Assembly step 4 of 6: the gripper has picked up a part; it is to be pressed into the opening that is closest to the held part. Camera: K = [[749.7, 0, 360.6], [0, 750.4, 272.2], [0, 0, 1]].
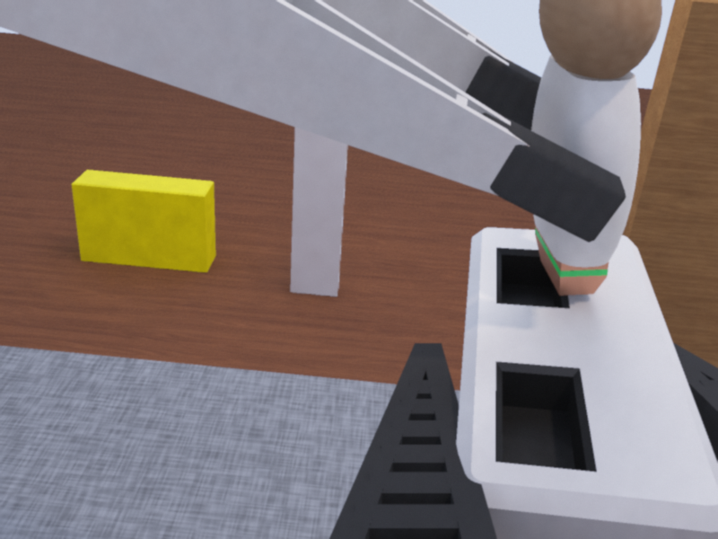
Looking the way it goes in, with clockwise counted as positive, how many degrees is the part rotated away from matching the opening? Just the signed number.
-11

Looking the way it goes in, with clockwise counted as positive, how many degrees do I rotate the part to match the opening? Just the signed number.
+11

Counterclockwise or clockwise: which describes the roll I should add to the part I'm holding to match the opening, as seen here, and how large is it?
Clockwise, 11°.

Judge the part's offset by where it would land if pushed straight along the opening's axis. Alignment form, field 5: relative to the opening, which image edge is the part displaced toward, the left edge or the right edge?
Right edge

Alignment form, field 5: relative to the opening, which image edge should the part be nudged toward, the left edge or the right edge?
Left edge

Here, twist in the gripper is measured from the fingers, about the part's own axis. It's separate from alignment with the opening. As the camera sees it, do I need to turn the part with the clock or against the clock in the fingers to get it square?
with

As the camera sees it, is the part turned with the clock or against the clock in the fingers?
against

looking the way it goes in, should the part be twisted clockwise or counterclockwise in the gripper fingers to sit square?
clockwise

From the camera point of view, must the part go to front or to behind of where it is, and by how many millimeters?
To behind, 0.6 mm

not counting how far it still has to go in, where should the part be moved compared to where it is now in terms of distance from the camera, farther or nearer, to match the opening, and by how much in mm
farther, 0.6 mm
